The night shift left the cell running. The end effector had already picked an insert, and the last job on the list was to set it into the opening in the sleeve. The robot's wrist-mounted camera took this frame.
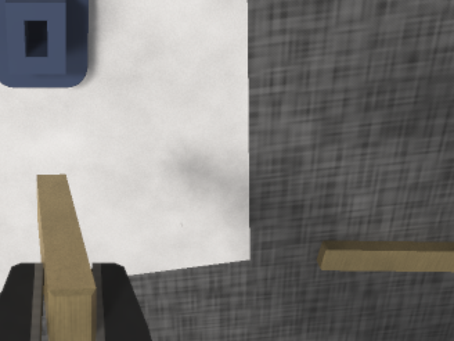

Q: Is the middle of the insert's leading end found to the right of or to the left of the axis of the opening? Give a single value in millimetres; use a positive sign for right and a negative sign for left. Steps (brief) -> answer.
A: Tip at (51, 197), opening at (36, 39)
Gap along the axis ≈ 91.5 mm
Pushed straight in, it lands at (56, 72)
Its miss has a component of 22.0 px right
Scale that way ≈ 2.48 px/mm
Offset = 22.0 / 2.48 = 8.9 mm
Answer: 8.9
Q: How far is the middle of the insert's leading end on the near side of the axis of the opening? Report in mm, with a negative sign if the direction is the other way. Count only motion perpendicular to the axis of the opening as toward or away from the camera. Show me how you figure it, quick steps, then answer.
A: Tip at (51, 197), opening at (36, 39)
Gap along the axis ≈ 91.5 mm
Pushed straight in, it lands at (56, 72)
Its miss has a component of 31.5 px to the far side
Scale that way ≈ 2.37 px/mm
Offset = 31.5 / 2.37 = 13.3 mm
Answer: -13.3
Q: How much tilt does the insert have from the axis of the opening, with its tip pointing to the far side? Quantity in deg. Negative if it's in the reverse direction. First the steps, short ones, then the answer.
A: If it were straight, the insert would be seen about 34° from end-on
It's seen about 18° from end-on
Its tail end leans 34 - 18 = 16° to the near side, so its tip points to the far side
Answer: 16
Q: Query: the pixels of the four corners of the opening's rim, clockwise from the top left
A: (24, 21), (47, 21), (47, 56), (26, 56)
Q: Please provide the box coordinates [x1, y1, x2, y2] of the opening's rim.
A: [24, 21, 47, 56]
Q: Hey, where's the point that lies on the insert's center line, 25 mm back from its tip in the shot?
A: (56, 226)
